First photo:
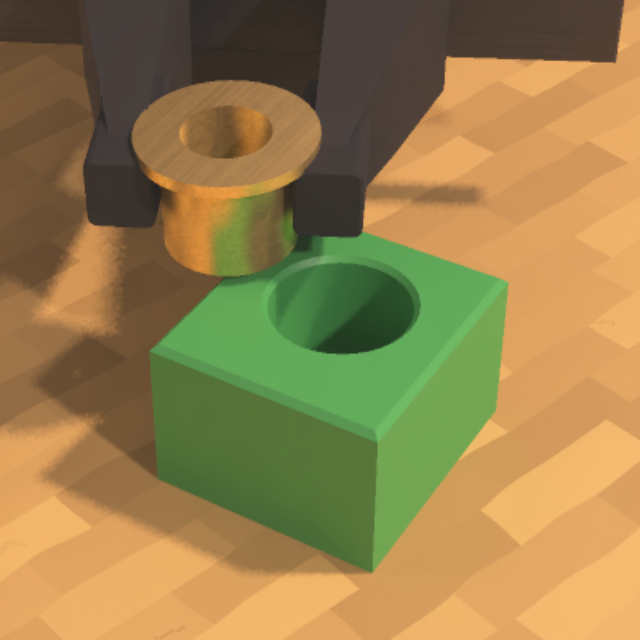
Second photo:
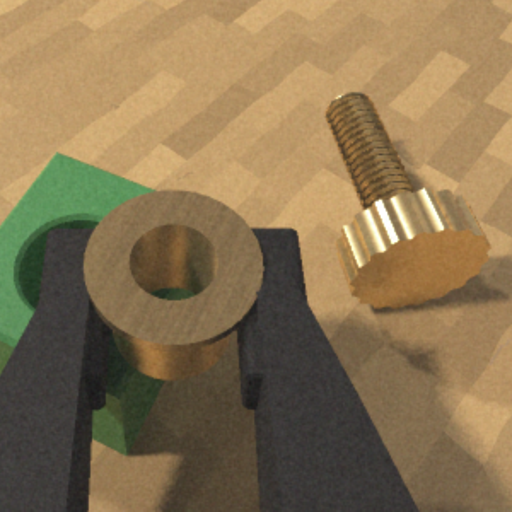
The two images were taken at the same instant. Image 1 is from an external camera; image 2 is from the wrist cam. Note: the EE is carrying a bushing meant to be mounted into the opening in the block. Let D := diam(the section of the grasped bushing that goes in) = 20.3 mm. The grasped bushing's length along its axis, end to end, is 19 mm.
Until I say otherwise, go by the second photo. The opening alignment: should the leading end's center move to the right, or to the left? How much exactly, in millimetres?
16 mm left
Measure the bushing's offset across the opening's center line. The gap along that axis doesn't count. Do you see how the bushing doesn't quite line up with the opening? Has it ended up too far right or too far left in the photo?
It's ended up too far right.
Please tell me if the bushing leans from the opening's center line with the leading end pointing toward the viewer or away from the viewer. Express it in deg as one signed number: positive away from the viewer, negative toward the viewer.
-0.8
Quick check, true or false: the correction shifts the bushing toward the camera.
False
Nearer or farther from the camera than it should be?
nearer
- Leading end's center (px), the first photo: (231, 234)
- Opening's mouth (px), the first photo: (340, 302)
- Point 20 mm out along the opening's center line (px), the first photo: (343, 189)
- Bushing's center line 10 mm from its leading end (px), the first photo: (228, 180)
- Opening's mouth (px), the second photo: (77, 265)
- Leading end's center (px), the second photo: (172, 322)
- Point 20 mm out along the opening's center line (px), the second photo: (65, 199)
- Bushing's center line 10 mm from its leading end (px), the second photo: (172, 291)
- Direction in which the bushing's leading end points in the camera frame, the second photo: [-0.01, 0.72, 0.70]
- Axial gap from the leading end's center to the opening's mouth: 2 mm
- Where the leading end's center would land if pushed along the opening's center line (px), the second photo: (172, 328)
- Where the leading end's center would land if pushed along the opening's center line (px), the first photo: (231, 245)
